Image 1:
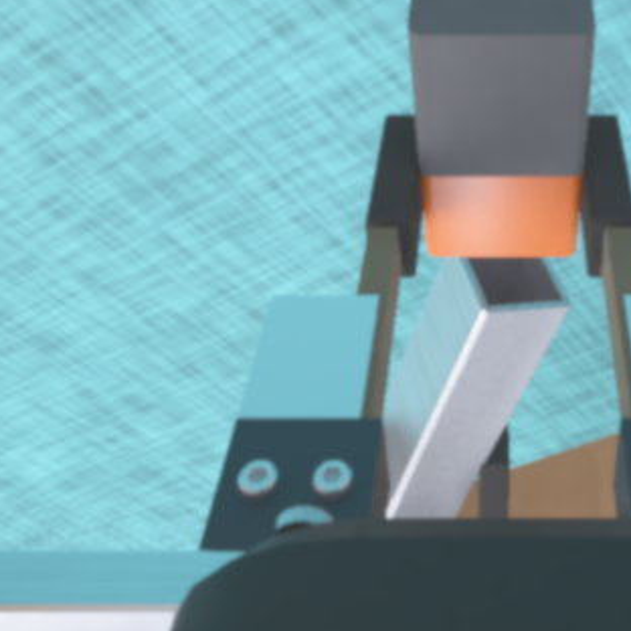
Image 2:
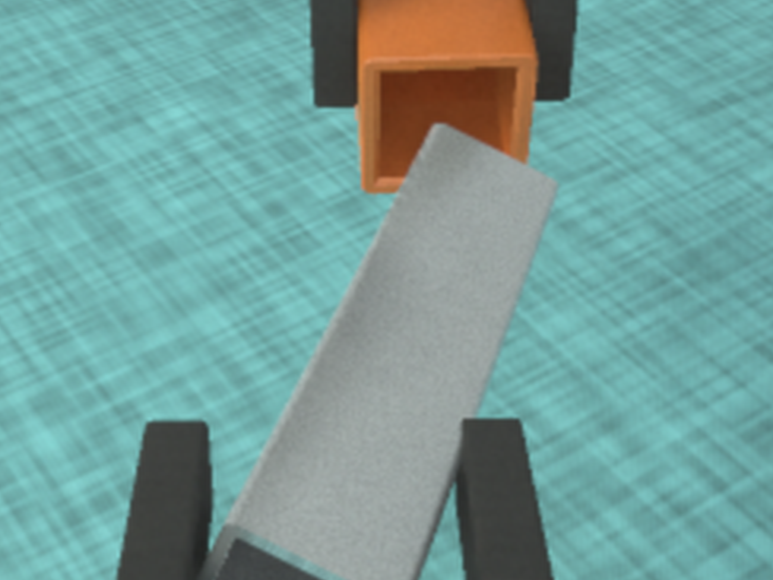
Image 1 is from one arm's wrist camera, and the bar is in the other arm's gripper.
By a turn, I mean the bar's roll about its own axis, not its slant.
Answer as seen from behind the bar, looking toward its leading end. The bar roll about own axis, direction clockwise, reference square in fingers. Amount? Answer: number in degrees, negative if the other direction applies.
20.8
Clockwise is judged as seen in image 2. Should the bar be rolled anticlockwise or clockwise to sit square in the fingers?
Anticlockwise
